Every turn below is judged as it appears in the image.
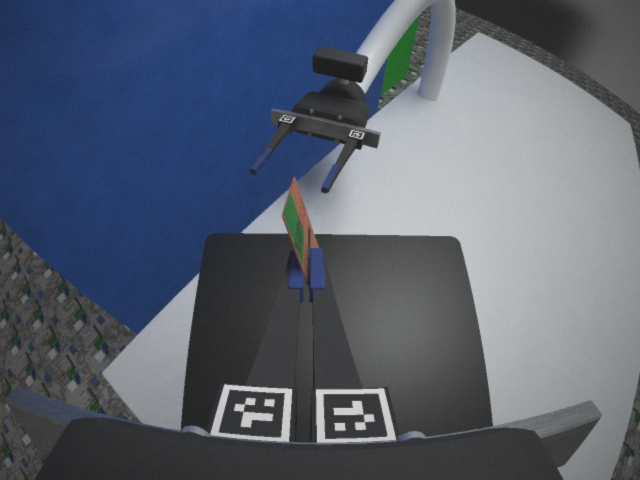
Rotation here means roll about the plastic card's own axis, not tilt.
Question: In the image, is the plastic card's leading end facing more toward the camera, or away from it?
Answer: Away

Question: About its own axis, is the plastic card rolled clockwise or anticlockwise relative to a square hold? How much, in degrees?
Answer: Anticlockwise, 20°
